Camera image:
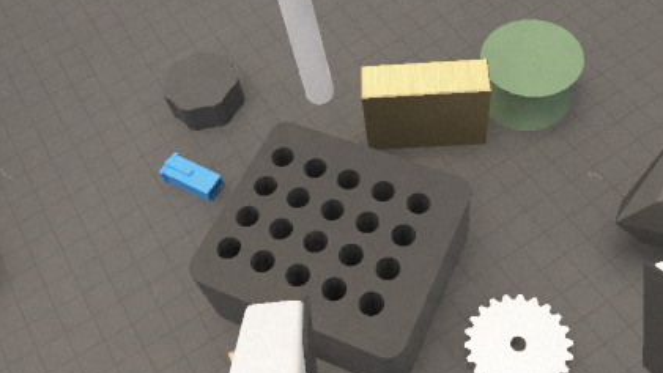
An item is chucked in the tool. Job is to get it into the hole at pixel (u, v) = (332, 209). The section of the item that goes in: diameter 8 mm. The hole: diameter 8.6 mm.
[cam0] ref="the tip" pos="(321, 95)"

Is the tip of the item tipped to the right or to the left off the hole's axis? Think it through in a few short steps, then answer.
Tip at (321, 95)
30 mm back along its center line: (297, 9)
If it were straight, that would be at (304, 18)
The difference has a component of 5.1 px to the left
At about 4.0 px/mm, that's 5.1 / 4.0 = 1.3 mm
Its top leans asin(1.3 / 30) = 2° that way, so its tip points to the right
=> right
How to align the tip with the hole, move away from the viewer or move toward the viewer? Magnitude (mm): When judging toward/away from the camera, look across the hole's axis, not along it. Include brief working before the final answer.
Tip at (321, 95), hole at (332, 209)
Gap along the axis ≈ 56.5 mm
Pushed straight in, it lands at (342, 196)
Its miss has a component of 10.4 px away from the viewer
Scale that way ≈ 2.44 px/mm
Offset = 10.4 / 2.44 = 4.3 mm
=> toward, 4.3 mm
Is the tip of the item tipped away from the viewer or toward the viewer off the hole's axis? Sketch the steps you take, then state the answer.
If it were straight, the item would be seen about 40° from end-on
It's seen about 48° from end-on
Its top leans 48 - 40 = 8° away from the viewer, so its tip points toward the viewer
=> toward
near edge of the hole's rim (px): (334, 220)
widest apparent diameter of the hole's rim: 24 px
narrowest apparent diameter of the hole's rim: 21 px
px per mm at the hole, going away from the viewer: 2.5
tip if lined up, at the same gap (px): (308, 110)
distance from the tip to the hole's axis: 6.2 mm
